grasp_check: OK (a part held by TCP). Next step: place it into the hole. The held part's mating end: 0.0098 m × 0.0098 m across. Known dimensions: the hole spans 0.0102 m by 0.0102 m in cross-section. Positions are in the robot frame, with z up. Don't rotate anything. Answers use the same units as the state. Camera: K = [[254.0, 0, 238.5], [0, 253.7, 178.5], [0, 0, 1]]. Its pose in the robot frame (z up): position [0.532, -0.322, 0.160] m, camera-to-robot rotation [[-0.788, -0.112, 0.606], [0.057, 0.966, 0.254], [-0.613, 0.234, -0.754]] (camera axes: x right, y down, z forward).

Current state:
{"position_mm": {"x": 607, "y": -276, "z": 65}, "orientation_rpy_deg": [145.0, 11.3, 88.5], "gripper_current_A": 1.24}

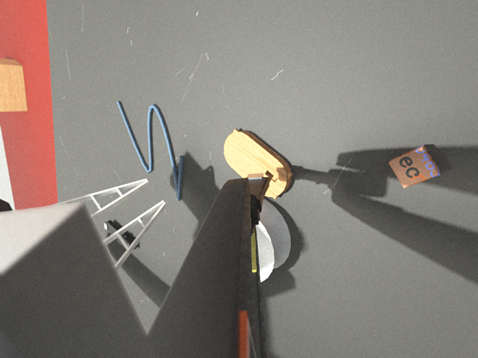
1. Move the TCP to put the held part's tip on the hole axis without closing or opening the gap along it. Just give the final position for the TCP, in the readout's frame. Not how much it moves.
{"x": 609, "y": -272, "z": 65}
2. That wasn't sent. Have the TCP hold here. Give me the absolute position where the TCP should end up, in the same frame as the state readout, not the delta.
{"x": 607, "y": -276, "z": 65}
